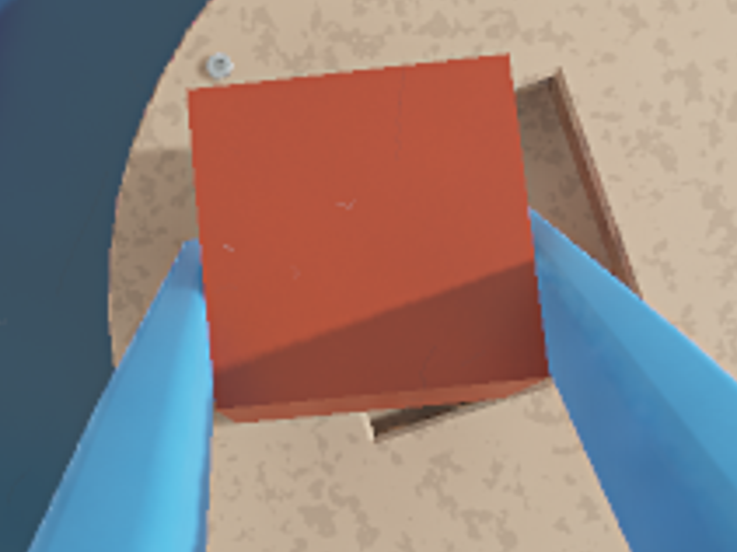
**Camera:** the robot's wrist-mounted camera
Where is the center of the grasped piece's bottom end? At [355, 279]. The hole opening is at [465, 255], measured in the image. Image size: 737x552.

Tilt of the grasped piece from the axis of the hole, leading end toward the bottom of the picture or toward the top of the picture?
Down

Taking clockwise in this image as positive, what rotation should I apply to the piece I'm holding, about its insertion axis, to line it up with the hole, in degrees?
-13°

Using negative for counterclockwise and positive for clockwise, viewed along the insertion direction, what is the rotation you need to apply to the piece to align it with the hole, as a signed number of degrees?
-13°

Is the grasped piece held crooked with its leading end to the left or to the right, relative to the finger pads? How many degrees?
0°

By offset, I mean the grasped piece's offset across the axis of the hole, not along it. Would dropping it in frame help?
No

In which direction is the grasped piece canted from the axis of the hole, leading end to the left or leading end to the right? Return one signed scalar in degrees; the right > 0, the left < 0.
-1

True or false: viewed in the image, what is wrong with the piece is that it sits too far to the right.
False

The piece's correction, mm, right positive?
17.2 mm

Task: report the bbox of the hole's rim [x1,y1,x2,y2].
[283, 73, 652, 437]

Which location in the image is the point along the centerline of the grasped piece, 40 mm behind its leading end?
[363, 232]

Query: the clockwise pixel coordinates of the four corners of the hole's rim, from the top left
[283, 167], [556, 73], [652, 346], [374, 437]

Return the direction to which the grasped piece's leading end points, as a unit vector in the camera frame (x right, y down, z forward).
[0.08, 0.13, 0.99]

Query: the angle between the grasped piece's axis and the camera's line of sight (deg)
9°

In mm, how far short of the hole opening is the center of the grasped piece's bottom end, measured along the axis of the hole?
Can't tell exactly from nearly end-on: about 0 to 22 mm. A look from the side would help.

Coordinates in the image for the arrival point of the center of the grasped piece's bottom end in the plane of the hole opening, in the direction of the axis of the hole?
[355, 280]

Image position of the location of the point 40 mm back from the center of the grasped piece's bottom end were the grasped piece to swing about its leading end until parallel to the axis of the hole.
[357, 261]
